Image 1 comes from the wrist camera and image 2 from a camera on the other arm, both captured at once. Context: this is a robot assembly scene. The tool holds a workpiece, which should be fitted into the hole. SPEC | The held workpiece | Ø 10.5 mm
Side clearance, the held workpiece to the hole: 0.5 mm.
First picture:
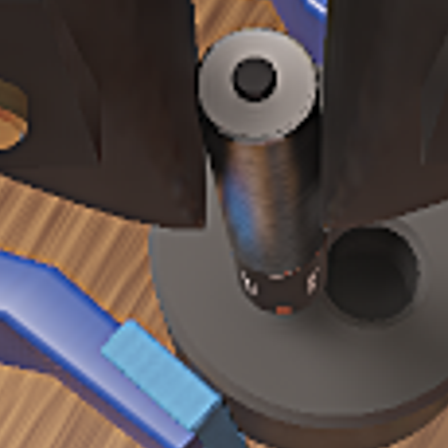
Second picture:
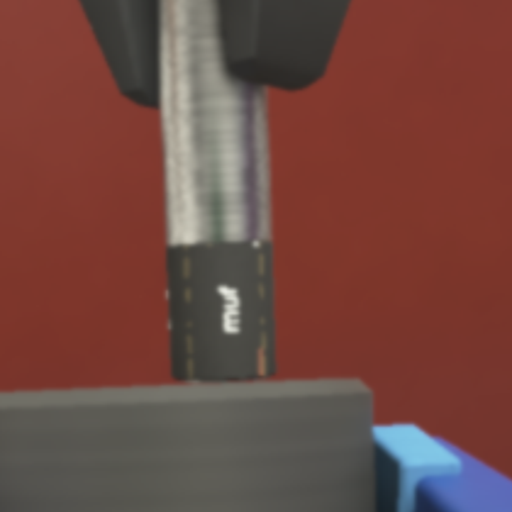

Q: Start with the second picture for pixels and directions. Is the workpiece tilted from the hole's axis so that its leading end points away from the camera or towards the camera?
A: Away
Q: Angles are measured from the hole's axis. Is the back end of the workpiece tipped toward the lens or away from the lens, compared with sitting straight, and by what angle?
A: Toward the lens, 5°
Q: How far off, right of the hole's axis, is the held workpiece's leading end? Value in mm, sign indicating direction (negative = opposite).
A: 7.8
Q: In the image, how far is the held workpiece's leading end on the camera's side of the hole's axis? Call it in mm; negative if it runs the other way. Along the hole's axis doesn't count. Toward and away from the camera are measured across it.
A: 6.8
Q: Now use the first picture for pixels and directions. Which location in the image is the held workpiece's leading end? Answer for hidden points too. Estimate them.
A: (282,271)
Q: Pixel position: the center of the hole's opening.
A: (371,270)
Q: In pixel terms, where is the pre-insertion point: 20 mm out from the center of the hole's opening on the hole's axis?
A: (387,213)
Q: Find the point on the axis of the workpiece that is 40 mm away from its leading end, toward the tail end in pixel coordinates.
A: (258,106)
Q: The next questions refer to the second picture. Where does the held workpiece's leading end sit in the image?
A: (223,378)
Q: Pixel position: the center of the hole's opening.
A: (147,387)
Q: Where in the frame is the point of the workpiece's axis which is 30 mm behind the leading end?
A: (212,66)
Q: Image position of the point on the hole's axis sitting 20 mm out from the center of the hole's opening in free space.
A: (139,195)
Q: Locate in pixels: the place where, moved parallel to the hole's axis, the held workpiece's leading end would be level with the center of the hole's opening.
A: (223,384)
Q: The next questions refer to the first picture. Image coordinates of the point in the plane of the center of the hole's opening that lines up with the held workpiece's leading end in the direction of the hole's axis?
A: (282,273)
